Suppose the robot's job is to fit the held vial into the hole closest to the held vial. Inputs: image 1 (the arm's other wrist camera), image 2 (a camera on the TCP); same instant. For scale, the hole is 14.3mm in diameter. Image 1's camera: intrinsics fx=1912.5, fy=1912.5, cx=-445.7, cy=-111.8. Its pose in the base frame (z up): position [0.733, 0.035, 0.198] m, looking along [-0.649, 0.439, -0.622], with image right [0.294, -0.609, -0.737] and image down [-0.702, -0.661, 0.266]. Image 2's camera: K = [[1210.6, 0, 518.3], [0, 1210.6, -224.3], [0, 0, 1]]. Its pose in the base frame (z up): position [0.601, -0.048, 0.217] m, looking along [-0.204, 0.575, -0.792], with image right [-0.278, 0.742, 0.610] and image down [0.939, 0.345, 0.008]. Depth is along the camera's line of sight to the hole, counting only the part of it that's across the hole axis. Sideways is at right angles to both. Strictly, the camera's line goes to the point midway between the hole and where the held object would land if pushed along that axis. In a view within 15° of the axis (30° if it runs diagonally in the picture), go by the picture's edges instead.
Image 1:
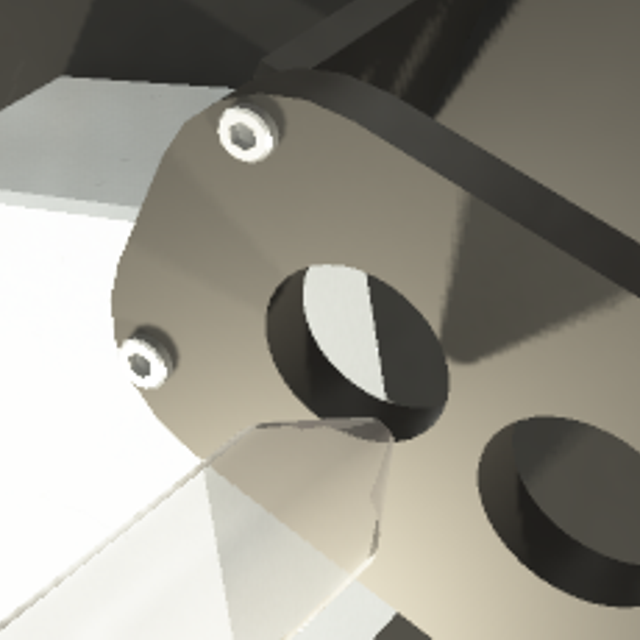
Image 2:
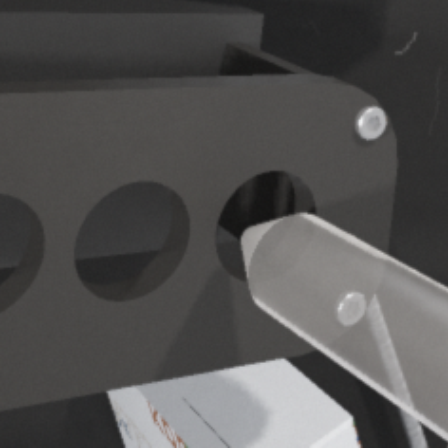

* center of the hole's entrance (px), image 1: (354, 353)
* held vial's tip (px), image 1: (374, 436)
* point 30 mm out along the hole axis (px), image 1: (136, 544)
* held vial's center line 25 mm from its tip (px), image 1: (179, 604)
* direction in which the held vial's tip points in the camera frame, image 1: [0.76, -0.26, 0.59]
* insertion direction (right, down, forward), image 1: [0.74, -0.27, 0.62]
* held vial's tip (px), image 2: (251, 238)
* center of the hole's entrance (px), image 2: (267, 226)
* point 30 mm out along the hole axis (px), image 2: (388, 308)
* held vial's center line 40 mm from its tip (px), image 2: (441, 356)
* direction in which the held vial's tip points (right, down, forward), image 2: [-0.64, 0.00, 0.77]
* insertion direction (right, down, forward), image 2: [-0.61, -0.01, 0.79]
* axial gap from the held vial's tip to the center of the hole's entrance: 6 mm
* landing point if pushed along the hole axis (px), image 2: (232, 224)
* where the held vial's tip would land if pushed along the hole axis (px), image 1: (410, 402)

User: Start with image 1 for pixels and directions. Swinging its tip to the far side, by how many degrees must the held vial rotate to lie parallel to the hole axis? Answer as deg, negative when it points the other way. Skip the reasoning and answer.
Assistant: 1

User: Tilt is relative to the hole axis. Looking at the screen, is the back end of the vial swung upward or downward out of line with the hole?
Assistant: upward

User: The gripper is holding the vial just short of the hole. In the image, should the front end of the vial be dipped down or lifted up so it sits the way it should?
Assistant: up

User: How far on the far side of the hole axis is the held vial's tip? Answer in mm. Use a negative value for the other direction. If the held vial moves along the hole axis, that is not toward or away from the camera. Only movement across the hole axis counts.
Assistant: 0

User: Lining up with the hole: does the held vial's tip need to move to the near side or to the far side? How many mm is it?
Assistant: 0 mm

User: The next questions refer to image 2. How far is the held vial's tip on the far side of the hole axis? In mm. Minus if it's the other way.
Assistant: -5

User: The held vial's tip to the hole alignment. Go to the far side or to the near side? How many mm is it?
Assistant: far side, 5 mm

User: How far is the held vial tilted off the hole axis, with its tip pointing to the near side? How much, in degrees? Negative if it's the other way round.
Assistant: 1

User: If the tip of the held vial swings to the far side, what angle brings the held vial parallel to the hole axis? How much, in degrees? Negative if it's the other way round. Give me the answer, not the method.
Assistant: 1
